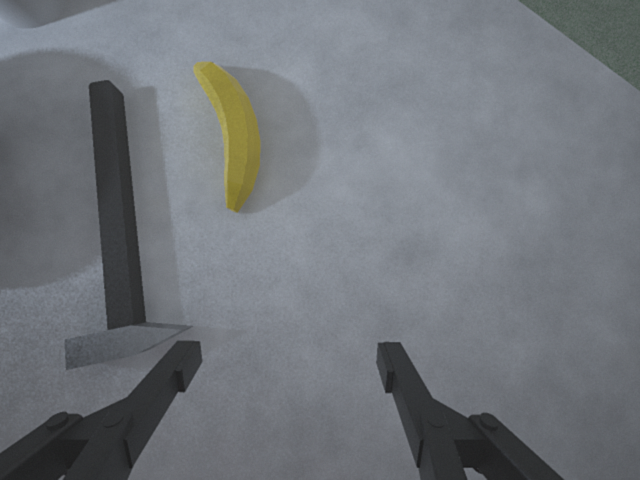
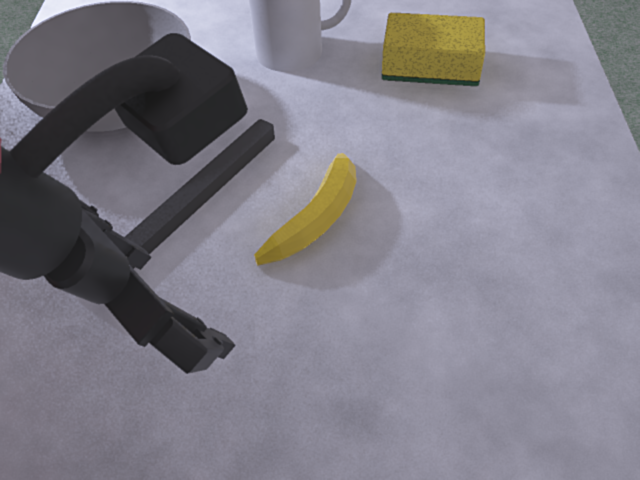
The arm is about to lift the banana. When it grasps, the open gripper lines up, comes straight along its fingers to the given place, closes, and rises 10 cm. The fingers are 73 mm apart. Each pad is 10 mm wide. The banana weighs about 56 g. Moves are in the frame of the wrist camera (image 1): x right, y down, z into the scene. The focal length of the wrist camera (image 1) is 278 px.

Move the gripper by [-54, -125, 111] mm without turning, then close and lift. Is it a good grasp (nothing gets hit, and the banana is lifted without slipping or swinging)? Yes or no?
Yes

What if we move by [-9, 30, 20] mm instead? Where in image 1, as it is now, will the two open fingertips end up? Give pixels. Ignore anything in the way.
[200, 395] and [349, 395]

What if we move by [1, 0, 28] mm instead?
[227, 328] and [367, 329]
